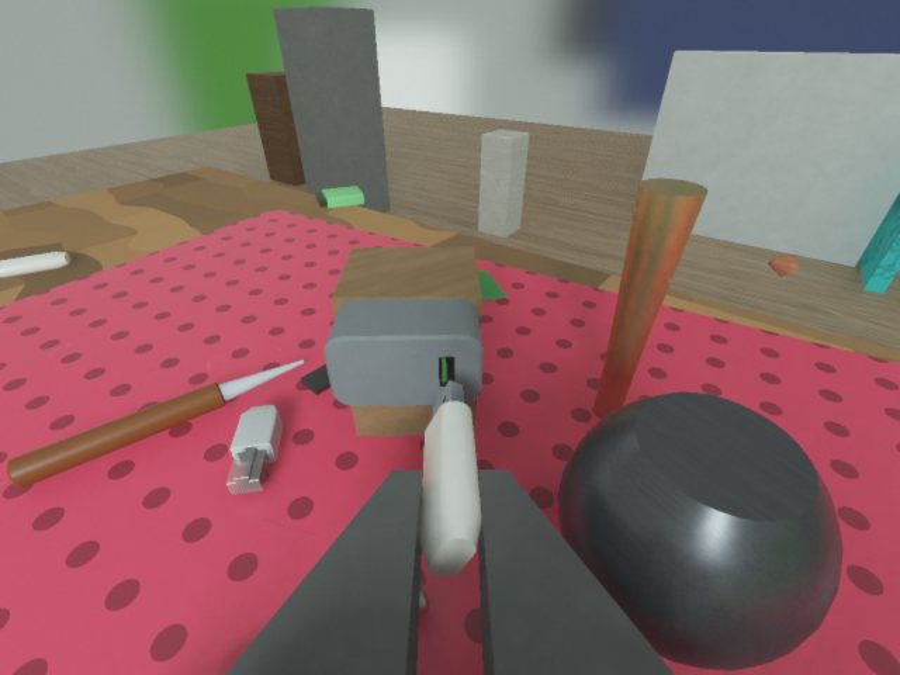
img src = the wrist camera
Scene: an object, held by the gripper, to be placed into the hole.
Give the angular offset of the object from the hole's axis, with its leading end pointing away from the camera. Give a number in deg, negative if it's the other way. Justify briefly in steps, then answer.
If it were straight, the object would be seen about 43° from end-on
It's seen about 37° from end-on
Its tail end leans 43 - 37 = 6° toward the camera, so its leading end points away from the camera
So: 6
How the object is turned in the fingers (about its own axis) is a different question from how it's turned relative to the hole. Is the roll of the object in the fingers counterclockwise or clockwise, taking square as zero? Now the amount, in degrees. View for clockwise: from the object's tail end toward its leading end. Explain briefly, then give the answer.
Across its leading end, its midline runs from [440, 394] to [453, 399]
Square in the fingers, that would run from [439, 397] to [454, 396]
So it's rolled about 26° clockwise
So: 26 degrees clockwise
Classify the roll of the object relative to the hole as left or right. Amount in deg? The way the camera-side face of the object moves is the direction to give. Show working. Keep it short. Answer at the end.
Across its leading end, its midline runs from [440, 394] to [453, 399]
Matched to the hole, that would run from [439, 397] to [454, 396]
So it's rolled about 27° right
So: 27 degrees right
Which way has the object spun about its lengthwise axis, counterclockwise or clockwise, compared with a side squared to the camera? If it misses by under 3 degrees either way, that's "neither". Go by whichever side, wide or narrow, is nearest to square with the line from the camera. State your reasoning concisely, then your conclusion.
Across its leading end, its midline runs from [440, 394] to [453, 399]
Square to the camera, that would run from [439, 397] to [454, 396]
So it's rolled about 27° clockwise
So: Clockwise
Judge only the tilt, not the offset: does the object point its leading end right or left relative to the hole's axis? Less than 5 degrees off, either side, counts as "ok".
ok
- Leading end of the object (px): [447, 397]
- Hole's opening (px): [446, 372]
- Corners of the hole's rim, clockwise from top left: [438, 356], [454, 356], [454, 386], [439, 386]
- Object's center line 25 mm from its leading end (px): [448, 457]
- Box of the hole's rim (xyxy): [438, 356, 454, 386]
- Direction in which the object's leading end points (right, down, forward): [-0.02, -0.49, 0.87]
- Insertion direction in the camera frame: [-0.02, -0.58, 0.82]
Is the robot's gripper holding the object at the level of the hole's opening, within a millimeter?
No
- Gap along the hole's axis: 11.7 mm
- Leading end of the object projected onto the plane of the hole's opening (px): [446, 371]
